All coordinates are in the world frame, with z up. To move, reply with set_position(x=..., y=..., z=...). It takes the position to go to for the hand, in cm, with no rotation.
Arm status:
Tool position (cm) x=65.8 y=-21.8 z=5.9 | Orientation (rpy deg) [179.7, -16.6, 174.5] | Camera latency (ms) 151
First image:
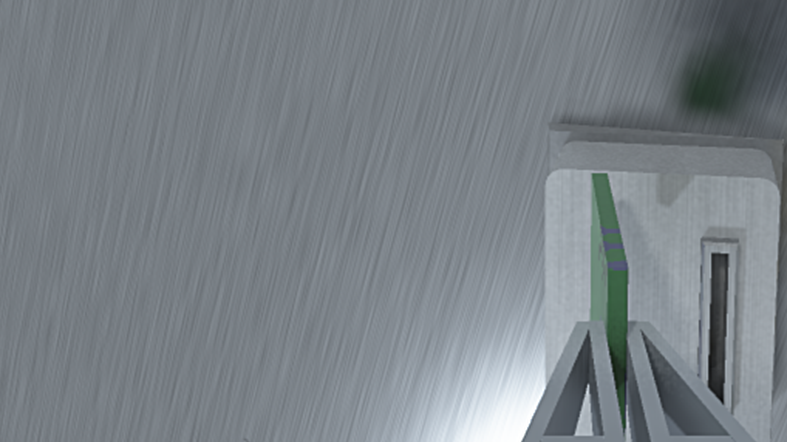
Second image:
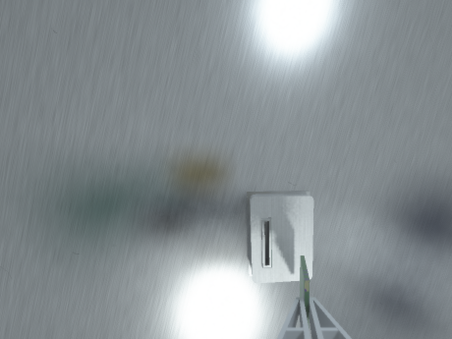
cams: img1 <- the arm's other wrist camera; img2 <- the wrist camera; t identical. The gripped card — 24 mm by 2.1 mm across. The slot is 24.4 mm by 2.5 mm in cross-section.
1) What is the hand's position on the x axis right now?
65.8

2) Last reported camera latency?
151 ms
